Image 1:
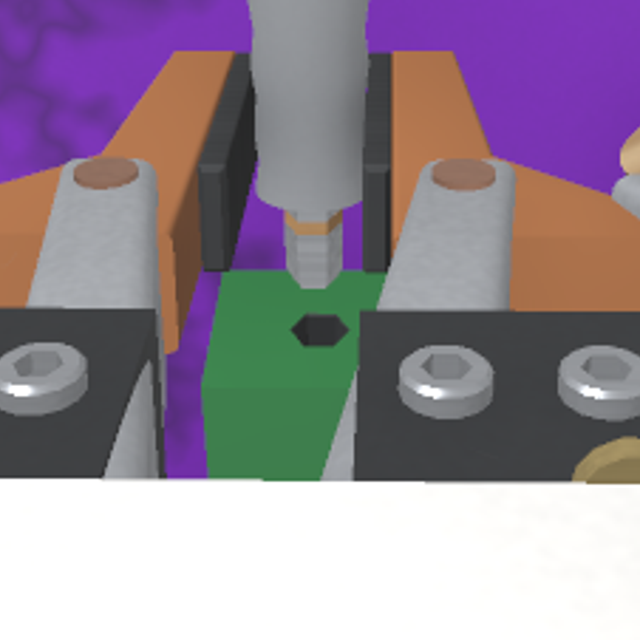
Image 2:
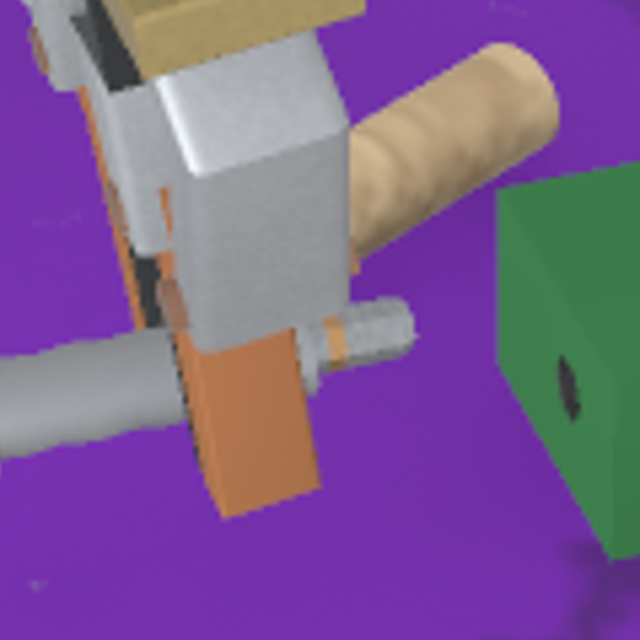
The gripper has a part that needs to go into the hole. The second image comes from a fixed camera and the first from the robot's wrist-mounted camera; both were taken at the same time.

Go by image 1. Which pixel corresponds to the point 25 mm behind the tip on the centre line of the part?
(309, 53)
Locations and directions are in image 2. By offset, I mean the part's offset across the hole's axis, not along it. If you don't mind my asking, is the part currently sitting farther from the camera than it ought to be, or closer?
closer
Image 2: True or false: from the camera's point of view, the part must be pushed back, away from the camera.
True
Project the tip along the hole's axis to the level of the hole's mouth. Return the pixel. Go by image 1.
(318, 397)
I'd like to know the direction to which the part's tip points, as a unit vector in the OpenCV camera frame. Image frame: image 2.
[0.94, -0.19, 0.27]
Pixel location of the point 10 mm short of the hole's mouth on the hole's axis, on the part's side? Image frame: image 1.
(318, 257)
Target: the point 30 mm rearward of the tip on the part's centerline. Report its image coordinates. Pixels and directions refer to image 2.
(92, 390)
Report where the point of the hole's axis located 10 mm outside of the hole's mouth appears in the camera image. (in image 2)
(467, 410)
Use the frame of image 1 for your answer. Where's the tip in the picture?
(314, 277)
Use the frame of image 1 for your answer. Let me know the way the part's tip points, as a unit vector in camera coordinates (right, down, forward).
[0.00, 0.89, 0.45]
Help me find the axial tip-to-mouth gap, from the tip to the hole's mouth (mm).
15.6 mm
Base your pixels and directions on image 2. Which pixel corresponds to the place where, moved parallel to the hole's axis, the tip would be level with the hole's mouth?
(568, 291)
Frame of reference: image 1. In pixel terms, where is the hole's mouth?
(320, 329)
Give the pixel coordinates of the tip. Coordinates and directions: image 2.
(408, 324)
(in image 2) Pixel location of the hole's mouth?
(568, 389)
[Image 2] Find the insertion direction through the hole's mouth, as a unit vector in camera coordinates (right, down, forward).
[0.94, -0.18, 0.28]
